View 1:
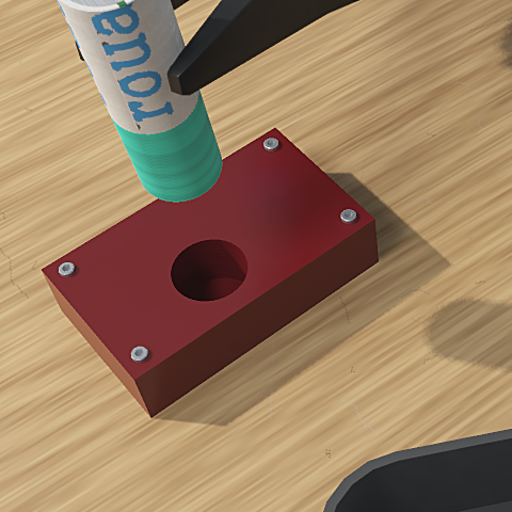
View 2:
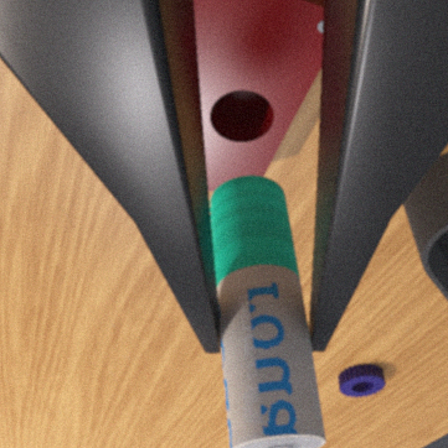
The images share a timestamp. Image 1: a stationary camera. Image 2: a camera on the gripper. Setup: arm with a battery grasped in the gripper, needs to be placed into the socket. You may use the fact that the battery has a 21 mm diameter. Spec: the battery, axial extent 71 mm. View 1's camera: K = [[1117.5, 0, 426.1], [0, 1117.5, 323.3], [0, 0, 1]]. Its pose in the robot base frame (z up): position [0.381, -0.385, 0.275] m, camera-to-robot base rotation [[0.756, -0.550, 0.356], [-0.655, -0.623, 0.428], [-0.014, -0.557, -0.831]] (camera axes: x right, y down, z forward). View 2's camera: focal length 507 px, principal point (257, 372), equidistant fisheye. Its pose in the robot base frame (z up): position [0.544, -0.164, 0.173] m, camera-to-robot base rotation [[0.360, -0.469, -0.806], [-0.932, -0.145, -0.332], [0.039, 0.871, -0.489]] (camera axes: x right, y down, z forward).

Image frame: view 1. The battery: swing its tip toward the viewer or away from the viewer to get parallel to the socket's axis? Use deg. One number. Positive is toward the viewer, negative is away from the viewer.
8

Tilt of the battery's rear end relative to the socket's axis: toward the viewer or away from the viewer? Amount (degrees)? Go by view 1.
Toward, 8 degrees

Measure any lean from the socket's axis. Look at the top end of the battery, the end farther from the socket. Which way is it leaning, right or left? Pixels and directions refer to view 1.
Left

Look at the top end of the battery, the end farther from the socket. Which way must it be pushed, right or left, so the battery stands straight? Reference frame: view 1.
Right

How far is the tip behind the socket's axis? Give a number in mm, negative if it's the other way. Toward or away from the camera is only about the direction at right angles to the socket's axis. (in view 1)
-0.8

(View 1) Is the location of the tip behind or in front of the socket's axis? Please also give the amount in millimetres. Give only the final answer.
In front, 0.8 mm
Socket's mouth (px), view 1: (209, 269)
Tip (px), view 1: (180, 166)
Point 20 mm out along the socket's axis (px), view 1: (196, 225)
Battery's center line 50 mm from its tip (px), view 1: (129, 35)
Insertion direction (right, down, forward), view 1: [0.01, 0.56, 0.83]
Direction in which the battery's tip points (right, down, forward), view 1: [0.02, 0.42, 0.91]
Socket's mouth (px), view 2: (241, 117)
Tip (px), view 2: (247, 200)
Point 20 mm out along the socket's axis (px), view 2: (242, 149)
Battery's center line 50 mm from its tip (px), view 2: (268, 364)
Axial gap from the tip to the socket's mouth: 44.1 mm
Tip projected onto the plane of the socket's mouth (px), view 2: (244, 117)
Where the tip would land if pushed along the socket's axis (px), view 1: (211, 271)
